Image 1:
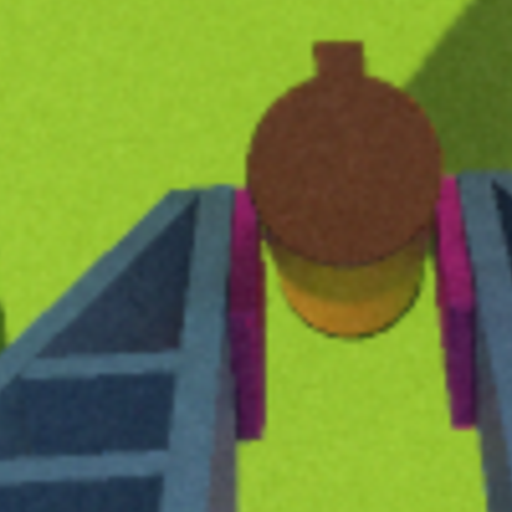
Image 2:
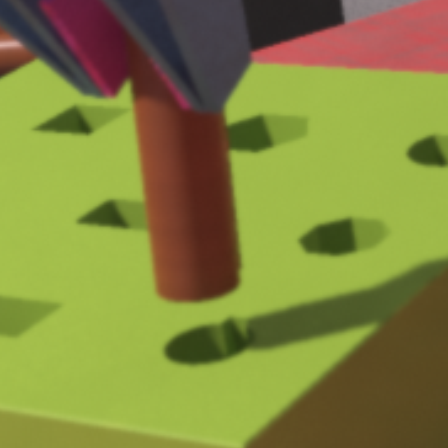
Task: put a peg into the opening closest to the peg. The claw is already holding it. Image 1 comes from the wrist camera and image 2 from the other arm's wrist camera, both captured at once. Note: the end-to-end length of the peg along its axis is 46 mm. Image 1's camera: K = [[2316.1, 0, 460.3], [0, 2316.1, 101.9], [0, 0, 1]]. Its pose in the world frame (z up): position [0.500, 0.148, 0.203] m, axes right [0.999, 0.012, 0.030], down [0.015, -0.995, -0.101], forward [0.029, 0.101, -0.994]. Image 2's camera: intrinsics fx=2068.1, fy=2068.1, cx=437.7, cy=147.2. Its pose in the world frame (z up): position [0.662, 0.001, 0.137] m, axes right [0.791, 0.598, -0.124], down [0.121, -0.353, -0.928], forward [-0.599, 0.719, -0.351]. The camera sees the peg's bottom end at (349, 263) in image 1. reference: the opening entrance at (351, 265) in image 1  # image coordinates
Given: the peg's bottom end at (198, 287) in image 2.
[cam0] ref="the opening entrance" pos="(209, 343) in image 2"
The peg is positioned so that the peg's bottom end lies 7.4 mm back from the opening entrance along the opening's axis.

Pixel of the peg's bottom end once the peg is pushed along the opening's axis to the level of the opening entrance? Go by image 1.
(351, 266)

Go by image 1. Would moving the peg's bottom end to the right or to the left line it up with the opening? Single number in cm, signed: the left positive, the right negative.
0.00

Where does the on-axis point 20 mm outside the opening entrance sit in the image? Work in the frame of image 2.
(180, 187)

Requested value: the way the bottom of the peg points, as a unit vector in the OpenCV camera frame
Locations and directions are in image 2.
[0.07, 0.95, 0.31]

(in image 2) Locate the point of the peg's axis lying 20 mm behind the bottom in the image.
(179, 124)

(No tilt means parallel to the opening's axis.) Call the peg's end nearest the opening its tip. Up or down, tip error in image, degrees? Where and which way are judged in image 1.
Down 4°

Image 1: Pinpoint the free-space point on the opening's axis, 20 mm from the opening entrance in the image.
(345, 255)

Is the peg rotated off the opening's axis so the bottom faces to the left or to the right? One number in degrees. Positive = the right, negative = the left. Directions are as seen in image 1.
-1

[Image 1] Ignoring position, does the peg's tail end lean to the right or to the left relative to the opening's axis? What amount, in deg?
right, 1°

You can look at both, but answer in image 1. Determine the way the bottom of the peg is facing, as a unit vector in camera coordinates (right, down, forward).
[-0.04, 0.17, 0.98]

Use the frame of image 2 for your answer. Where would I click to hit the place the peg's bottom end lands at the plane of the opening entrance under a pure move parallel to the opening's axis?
(208, 343)

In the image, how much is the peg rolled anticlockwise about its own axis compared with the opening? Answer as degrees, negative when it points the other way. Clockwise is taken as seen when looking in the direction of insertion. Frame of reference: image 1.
-5

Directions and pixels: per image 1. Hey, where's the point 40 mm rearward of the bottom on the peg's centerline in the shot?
(345, 185)
